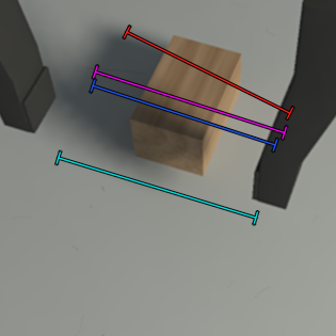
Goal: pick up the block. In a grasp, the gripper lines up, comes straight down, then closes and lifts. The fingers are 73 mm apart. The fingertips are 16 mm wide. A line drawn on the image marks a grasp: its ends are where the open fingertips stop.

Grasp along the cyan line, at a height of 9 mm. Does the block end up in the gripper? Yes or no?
No
